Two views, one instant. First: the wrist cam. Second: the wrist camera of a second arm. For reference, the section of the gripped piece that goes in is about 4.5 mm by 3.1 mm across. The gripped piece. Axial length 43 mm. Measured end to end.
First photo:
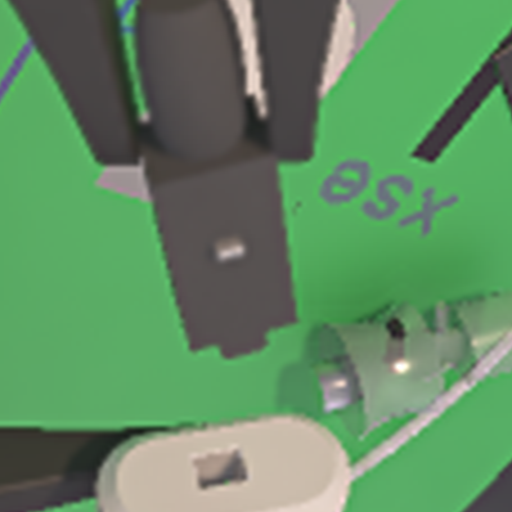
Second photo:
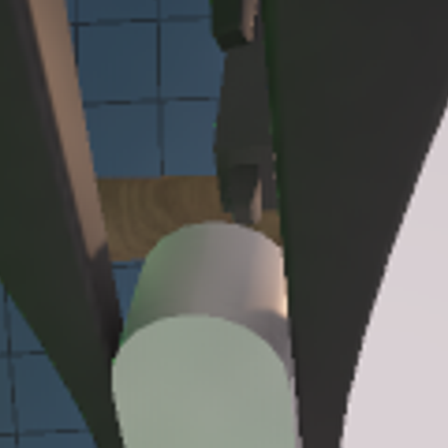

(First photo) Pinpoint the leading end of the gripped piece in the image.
(242, 347)
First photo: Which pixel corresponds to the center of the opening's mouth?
(219, 467)
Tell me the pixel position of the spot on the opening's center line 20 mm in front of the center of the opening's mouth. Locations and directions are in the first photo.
(238, 360)
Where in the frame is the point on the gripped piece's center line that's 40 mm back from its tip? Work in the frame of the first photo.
(184, 28)
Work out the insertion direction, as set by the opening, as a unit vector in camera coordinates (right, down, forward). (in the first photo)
[-0.20, 0.67, 0.71]
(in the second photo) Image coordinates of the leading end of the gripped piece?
(243, 216)
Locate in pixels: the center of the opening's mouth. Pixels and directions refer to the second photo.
(221, 331)
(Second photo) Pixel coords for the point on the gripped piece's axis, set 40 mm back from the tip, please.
(261, 24)
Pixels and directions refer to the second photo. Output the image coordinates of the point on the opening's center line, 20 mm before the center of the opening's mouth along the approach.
(241, 224)
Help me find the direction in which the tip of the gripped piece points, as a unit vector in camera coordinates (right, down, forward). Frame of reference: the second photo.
[0.02, 0.80, -0.60]
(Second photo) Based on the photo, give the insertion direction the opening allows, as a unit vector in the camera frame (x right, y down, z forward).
[0.00, 0.66, -0.75]
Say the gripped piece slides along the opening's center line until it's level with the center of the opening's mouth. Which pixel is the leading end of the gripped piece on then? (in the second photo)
(221, 332)
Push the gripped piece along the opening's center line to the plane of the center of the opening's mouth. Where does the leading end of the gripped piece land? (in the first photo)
(221, 467)
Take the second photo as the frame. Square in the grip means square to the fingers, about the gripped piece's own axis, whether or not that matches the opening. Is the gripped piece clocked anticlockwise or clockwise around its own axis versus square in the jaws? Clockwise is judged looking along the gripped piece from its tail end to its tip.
anticlockwise
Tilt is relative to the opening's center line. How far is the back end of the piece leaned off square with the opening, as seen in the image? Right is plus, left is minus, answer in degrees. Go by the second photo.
-4.1°
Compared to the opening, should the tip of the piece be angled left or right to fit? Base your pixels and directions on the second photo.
Left.
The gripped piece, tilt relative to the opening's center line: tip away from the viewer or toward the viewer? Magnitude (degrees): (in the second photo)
away, 11.2 deg
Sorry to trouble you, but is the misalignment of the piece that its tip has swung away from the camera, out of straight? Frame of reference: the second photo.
Yes
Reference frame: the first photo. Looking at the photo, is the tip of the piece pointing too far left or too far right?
It's pointing too far right.
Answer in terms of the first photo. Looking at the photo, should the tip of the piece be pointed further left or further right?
It should be pointed further left.
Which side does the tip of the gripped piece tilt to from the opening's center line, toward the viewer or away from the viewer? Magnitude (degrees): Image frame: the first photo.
away, 3.6 deg
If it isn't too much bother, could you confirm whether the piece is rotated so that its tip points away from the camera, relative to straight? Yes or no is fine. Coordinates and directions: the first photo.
Yes
